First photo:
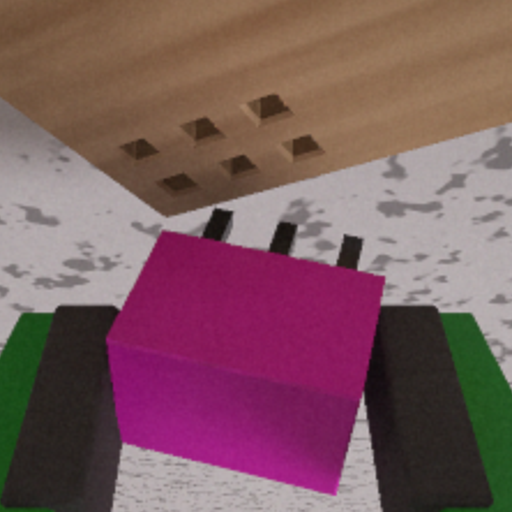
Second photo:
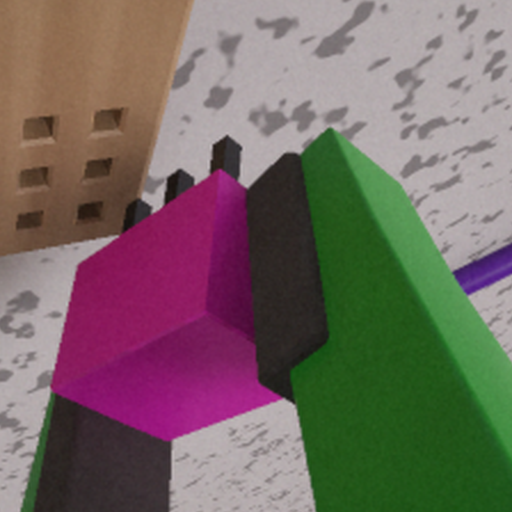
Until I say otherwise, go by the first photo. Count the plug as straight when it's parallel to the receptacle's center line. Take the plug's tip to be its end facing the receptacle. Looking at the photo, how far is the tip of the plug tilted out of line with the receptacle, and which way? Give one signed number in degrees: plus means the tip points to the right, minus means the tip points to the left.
14°
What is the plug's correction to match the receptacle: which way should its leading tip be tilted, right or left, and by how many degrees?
Left, 14 degrees
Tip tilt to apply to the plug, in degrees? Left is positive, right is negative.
+14°
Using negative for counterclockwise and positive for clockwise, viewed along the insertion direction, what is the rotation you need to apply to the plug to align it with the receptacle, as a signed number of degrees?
-29°
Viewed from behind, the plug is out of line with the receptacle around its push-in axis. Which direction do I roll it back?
Counterclockwise
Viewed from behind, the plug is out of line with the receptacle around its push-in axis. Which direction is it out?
Clockwise
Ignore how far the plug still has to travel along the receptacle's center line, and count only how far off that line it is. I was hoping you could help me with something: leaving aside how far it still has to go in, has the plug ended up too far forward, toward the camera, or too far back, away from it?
back
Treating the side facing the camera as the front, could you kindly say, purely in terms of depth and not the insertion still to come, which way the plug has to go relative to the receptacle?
Toward the front
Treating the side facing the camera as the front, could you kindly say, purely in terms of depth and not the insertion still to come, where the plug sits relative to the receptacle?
Behind it
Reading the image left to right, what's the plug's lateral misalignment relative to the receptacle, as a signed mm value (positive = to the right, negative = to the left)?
+7.6 mm
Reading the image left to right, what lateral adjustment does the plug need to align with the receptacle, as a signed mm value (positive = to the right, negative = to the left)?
-7.6 mm
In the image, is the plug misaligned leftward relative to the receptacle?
No
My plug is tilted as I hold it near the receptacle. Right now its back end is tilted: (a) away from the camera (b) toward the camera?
b
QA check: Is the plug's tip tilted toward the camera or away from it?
The tip is tilted 25° away from the camera.
